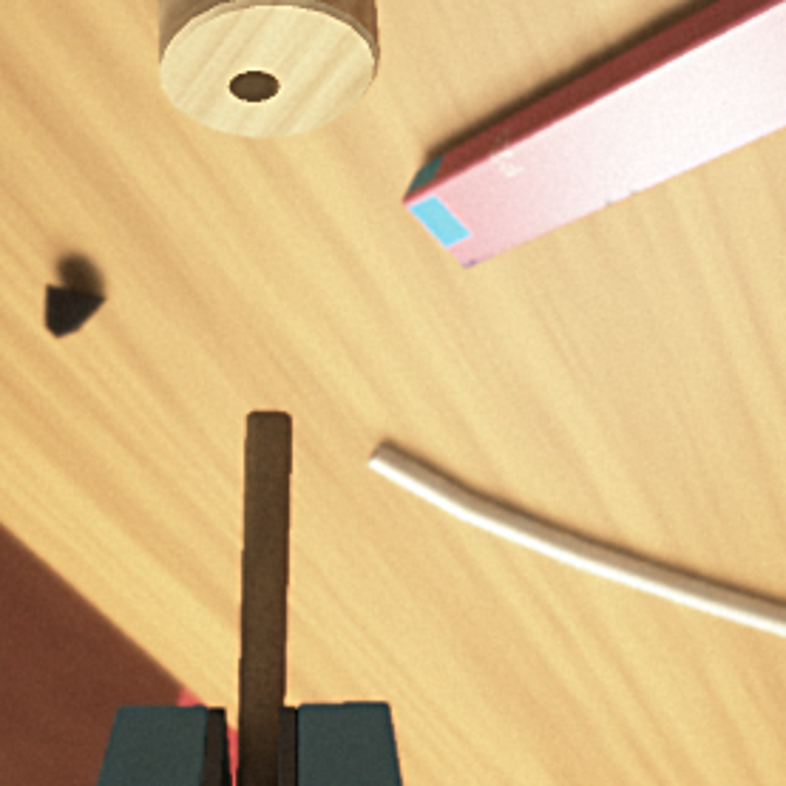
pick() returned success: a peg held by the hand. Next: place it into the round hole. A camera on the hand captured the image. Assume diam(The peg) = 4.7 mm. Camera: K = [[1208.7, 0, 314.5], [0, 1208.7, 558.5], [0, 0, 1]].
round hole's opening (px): [254, 86]
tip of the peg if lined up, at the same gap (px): [268, 398]
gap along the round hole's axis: 33.5 mm

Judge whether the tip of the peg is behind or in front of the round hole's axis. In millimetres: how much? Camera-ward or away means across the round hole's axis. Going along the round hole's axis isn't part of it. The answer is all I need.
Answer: behind, 4.0 mm

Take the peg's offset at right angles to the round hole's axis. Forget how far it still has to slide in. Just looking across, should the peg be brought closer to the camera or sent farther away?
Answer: closer
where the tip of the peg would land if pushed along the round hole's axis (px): [255, 110]

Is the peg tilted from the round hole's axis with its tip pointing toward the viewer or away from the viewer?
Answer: toward

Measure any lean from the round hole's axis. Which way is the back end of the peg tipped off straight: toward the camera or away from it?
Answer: The back end is tipped away from the camera.
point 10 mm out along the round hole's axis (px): [258, 175]
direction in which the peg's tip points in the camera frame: [0.03, -1.00, 0.01]
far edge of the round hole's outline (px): [255, 102]

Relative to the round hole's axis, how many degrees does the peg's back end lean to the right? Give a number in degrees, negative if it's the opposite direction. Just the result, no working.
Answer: -4

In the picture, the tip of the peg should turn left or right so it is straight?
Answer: left
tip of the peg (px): [269, 412]

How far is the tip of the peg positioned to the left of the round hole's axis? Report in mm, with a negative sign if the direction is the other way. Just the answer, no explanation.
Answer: 0.0
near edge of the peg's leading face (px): [268, 410]
